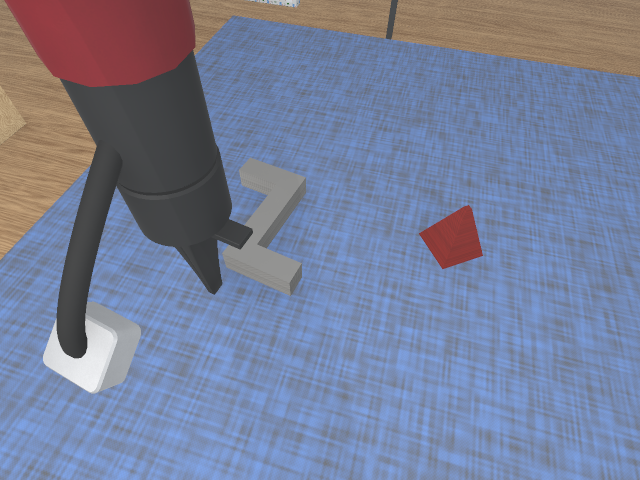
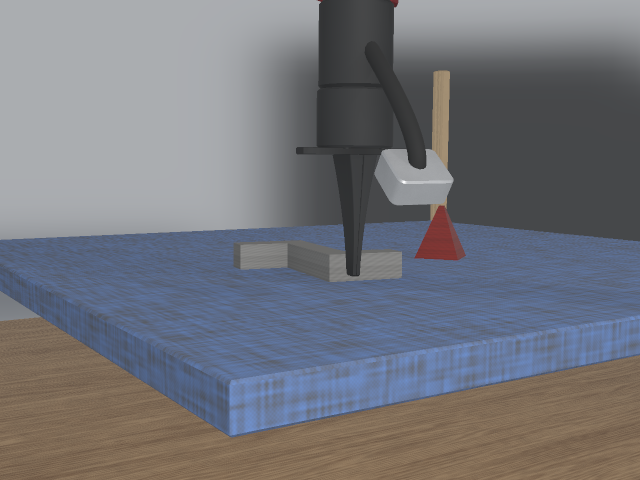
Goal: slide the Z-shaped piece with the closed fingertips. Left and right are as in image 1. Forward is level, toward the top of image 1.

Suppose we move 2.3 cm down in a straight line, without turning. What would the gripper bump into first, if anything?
The table
